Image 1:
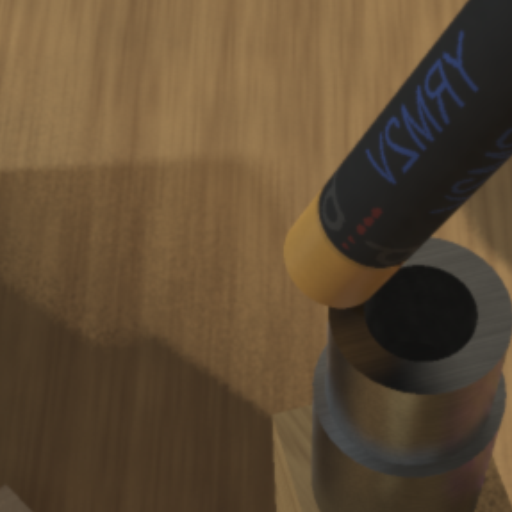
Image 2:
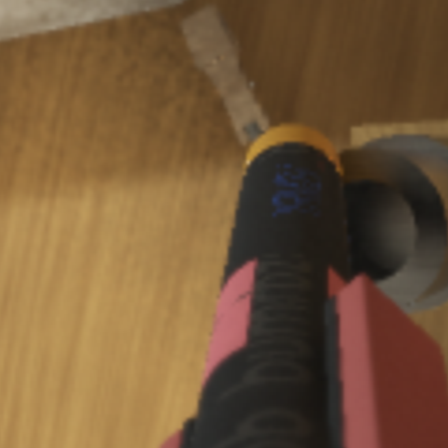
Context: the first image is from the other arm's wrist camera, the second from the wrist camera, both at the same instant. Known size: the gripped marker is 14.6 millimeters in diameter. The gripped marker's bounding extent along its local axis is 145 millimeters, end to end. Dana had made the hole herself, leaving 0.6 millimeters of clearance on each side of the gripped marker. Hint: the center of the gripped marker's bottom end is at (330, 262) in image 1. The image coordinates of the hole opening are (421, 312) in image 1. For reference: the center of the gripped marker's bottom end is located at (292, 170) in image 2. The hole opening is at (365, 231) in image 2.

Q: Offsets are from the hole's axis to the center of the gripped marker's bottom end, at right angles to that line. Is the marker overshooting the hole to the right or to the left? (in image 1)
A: left
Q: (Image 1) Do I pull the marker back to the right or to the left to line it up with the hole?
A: right
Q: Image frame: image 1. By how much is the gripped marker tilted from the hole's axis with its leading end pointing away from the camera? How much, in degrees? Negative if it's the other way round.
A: 5
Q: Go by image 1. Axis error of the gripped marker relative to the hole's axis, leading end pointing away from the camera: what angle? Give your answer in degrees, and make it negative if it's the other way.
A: 5
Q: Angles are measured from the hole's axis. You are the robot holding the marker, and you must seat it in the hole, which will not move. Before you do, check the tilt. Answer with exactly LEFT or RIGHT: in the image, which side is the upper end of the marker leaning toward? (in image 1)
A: RIGHT
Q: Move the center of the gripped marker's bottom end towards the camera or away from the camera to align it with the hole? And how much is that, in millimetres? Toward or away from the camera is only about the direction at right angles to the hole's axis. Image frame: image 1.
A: 5.3 mm towards
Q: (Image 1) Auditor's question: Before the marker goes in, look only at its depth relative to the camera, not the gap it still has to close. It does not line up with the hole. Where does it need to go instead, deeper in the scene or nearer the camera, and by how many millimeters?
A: Nearer the camera, 5.3 mm
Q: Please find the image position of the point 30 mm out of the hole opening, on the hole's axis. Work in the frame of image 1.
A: (441, 181)
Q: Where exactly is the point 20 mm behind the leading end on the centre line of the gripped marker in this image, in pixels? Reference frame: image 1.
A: (387, 197)
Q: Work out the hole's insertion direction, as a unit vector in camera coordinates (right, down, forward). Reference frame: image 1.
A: [-0.03, 0.51, 0.86]
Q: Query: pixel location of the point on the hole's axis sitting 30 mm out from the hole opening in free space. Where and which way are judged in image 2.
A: (302, 244)
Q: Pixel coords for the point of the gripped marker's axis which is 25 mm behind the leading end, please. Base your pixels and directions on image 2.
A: (290, 210)
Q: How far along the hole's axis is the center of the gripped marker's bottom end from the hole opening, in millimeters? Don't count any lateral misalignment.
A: 2.4 mm
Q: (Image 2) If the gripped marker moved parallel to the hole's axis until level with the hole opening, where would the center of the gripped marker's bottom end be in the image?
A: (297, 170)
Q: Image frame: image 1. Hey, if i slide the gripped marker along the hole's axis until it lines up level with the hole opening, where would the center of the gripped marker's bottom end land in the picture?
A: (330, 271)
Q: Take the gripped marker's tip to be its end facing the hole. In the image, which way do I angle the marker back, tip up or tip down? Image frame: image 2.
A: Tip down
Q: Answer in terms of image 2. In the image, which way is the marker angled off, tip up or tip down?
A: Tip up
